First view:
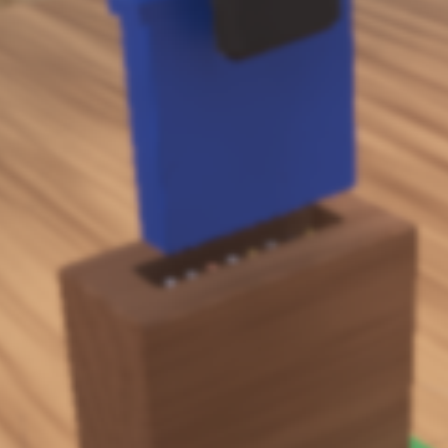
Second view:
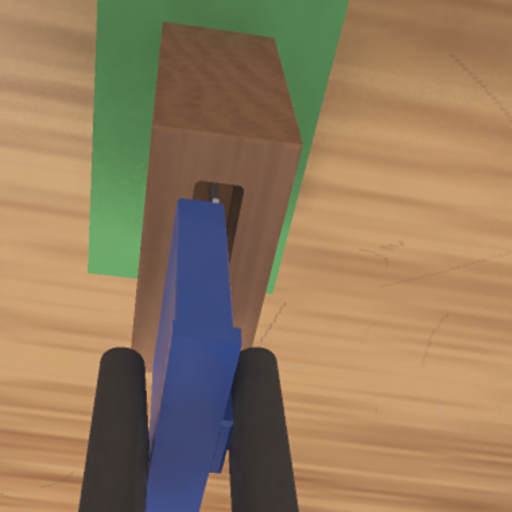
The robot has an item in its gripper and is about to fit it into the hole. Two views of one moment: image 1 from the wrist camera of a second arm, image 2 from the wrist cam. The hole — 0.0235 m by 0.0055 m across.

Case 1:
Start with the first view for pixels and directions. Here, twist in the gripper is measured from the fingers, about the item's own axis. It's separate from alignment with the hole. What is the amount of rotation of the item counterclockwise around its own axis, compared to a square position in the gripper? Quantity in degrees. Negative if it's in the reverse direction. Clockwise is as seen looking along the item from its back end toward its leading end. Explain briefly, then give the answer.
Across its leading end, its midline runs from [152, 248] to [343, 180]
Square in the fingers, that would run from [163, 254] to [331, 175]
So it's rolled about 8° clockwise
Answer: -8
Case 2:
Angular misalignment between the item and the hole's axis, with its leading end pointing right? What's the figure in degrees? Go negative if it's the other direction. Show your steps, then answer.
Leading end at [251, 212]
10 mm back along its center line: [246, 118]
If it were straight, that would be at [248, 118]
The difference has a component of 1.5 px left
At about 10.55 px/mm, that's 1.5 / 10.55 = 0.1 mm
Its back end leans asin(0.1 / 10) = 1° that way, so its leading end points right
Answer: 1
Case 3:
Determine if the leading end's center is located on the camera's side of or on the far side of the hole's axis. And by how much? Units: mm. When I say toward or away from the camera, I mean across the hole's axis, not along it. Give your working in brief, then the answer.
The first view: leading end at [251, 212], hole at [241, 243]
The second view: leading end at [185, 291], hole at [204, 274]
Let g be the gap along the axis, d the offset away from the first view's camera, and s the offset to the right in the first view
s ≈ 1.2 mm
In the first view it looks 2.9 mm out along the axis: 0.89 g + 0.45 d = 2.9
In the second view it looks -2.2 mm across the axis (right is positive): 0.71 d - 0.7 s = -2.2
Solving: g = 4.2 mm, d = -1.9 mm
Answer: Camera's side, 1.9 mm
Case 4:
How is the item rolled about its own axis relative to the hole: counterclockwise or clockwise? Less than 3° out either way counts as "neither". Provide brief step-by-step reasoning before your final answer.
Across its leading end, its midline runs from [152, 248] to [343, 180]
Matched to the hole, that would run from [153, 249] to [341, 180]
So it's rolled about 1° clockwise
Answer: neither
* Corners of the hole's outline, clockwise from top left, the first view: [128, 268], [315, 202], [348, 219], [158, 289]
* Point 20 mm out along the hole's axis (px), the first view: [233, 55]
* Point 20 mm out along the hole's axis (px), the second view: [206, 386]
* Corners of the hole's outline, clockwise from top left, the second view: [195, 179], [245, 186], [212, 351], [170, 347]
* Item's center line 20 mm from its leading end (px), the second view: [184, 410]
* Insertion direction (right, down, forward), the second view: [0.00, -0.69, 0.72]
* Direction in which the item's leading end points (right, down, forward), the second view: [0.00, -0.68, 0.73]
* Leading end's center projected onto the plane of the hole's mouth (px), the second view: [185, 270]
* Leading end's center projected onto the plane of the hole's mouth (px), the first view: [253, 251]
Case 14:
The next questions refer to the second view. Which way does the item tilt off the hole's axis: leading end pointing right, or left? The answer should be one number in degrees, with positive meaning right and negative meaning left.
0
